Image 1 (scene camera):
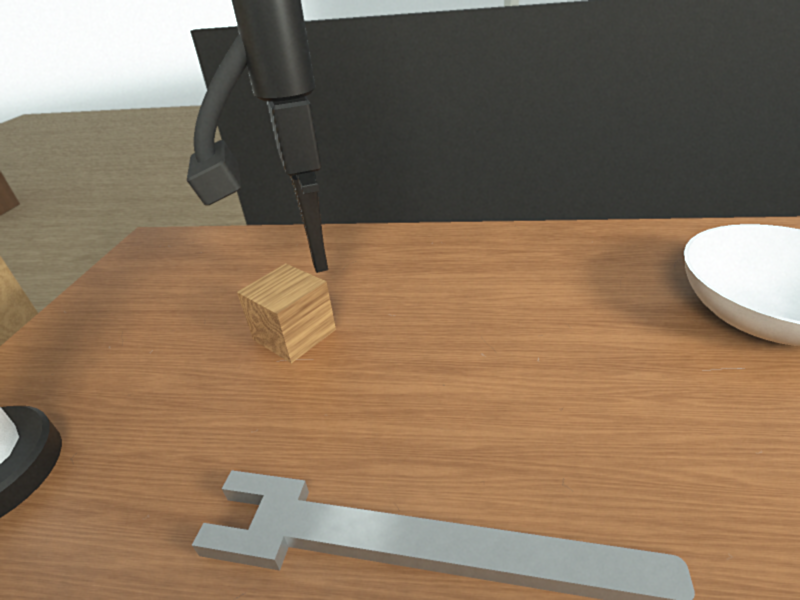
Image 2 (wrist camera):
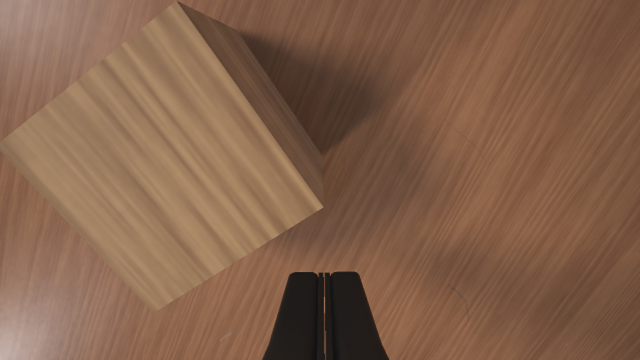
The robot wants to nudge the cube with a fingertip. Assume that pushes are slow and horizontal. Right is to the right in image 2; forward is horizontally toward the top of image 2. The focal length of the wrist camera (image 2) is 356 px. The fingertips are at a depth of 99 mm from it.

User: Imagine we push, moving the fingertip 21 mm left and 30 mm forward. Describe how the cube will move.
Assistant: It slides, and turns counterclockwise by about 10° (seen from above).

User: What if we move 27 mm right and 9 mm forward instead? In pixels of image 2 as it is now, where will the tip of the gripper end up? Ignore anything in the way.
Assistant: (425, 261)
